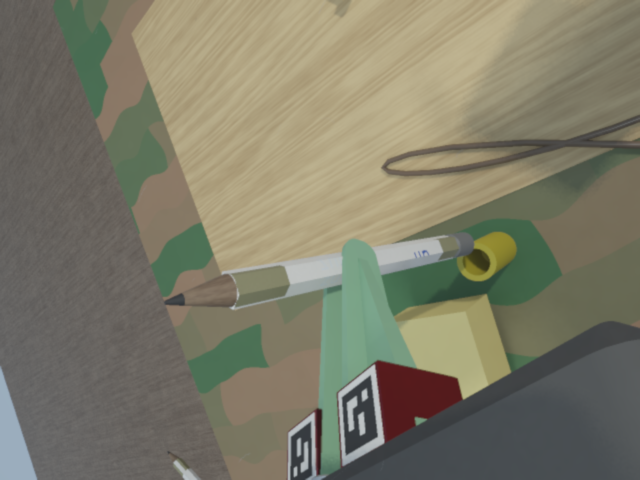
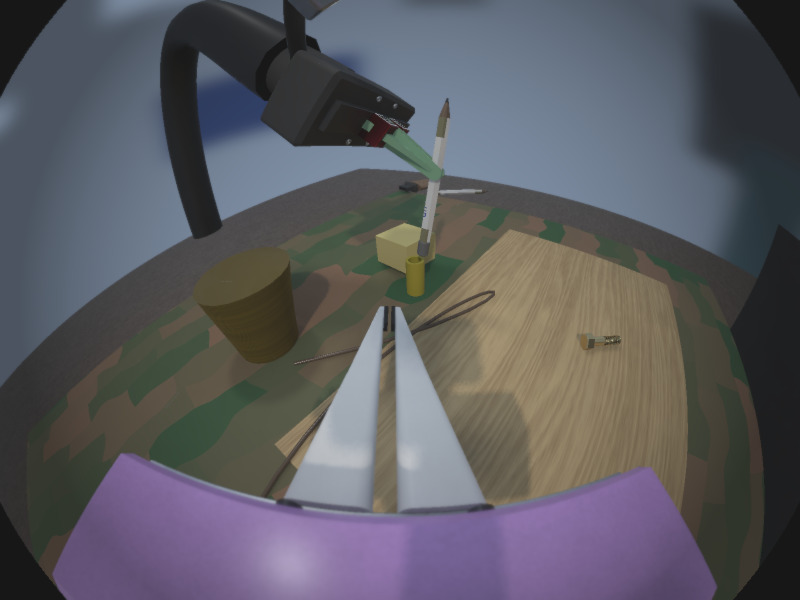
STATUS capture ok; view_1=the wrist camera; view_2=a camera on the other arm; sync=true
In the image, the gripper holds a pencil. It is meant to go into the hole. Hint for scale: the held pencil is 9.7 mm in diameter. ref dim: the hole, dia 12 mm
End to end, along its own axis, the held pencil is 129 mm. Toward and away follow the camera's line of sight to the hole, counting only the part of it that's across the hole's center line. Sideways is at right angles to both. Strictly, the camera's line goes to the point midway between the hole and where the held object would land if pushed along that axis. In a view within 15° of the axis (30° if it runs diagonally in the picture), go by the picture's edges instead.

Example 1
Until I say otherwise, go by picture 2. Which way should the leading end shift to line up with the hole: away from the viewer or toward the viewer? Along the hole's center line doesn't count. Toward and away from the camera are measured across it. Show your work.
Picture 2: leading end at (422, 254), hole at (414, 259)
Picture 1: leading end at (464, 243), hole at (476, 262)
Let g be the gap along the axis, d the offset away from picture 2's camera, and s the offset to the right in picture 2
s ≈ 6.5 mm
In picture 2 it looks 4.5 mm out along the axis: 0.88 g + 0.48 d - 0.01 s = 4.5
In picture 1 it looks -0.4 mm out along the axis: 0.36 g + 0.85 d + 0.38 s = -0.4
Solving: g = 9.1 mm, d = -7.2 mm
Answer: away

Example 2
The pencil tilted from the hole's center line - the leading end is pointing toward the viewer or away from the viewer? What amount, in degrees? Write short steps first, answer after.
If it were straight, the pencil would be seen about 62° from end-on
It's seen about 65° from end-on
Its rear end leans 65 - 62 = 3° away from the viewer, so its leading end points toward the viewer
Answer: toward, 3°

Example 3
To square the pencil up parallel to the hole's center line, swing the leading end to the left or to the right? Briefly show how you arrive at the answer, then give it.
Leading end at (422, 254)
50 mm back along its center line: (431, 197)
If it were straight, that would be at (420, 197)
The difference has a component of 11.0 px to the right
At about 1.29 px/mm, that's 11.0 / 1.29 = 8.5 mm
Its rear end leans asin(8.5 / 50) = 10° that way, so its leading end points to the left
Answer: right
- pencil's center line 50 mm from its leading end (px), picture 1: (390, 258)
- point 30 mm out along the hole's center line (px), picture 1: (450, 277)
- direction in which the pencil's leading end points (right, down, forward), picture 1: [0.73, -0.09, 0.68]
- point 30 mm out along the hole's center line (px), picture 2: (413, 228)
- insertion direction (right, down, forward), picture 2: [0.06, 0.80, 0.60]
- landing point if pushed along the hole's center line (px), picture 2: (422, 263)
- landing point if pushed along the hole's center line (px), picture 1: (471, 240)

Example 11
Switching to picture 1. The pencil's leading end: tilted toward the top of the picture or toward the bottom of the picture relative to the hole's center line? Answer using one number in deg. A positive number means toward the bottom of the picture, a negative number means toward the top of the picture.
8

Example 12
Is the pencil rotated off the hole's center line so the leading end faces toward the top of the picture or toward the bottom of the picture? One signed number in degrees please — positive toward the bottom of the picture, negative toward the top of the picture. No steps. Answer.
8
